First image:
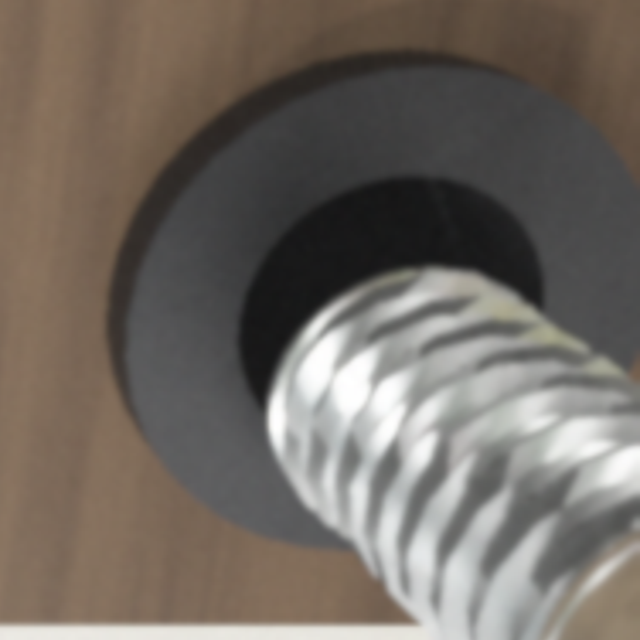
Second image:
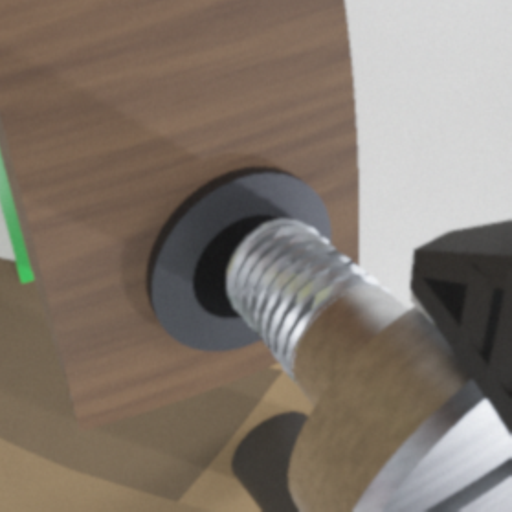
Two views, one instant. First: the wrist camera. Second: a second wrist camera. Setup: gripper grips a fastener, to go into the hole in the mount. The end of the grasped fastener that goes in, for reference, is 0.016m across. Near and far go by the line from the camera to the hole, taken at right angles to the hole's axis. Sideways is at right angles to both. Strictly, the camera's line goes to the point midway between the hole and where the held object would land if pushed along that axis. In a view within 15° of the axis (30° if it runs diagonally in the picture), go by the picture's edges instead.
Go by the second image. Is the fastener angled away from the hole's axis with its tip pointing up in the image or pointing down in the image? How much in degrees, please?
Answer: down, 1°

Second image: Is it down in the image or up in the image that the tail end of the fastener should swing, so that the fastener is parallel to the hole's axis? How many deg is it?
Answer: down, 1°

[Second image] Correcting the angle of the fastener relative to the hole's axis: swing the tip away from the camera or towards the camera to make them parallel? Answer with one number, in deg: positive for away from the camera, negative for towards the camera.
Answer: -2

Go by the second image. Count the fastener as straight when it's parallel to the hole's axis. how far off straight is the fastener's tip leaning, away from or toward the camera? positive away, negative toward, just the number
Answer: +2°

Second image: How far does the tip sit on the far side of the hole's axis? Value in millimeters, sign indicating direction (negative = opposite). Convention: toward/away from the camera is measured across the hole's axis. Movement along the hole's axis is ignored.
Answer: 1.7

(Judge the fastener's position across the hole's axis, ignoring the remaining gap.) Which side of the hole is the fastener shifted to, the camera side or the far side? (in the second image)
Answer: The far side, 1.7 mm.

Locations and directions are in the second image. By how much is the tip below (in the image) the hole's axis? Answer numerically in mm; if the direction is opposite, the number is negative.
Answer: -2.9

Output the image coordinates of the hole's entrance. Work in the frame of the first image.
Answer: (391, 319)

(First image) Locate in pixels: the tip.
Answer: (398, 390)

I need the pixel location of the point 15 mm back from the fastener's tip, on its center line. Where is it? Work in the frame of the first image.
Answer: (601, 568)

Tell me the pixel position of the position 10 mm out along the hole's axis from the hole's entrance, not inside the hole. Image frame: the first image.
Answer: (507, 420)

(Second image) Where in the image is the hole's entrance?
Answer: (246, 268)

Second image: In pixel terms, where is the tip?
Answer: (271, 266)

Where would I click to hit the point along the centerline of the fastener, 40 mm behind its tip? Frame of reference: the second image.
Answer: (433, 435)

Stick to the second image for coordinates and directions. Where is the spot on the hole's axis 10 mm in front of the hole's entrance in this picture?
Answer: (277, 303)

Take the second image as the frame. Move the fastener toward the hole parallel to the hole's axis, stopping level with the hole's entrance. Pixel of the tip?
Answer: (266, 260)

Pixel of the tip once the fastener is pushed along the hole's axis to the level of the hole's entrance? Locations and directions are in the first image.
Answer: (381, 373)
